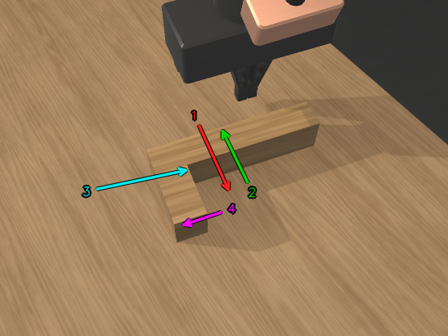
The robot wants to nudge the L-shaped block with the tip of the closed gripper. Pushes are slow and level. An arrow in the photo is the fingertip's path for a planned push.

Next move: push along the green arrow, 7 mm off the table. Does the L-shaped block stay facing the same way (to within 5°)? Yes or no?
No
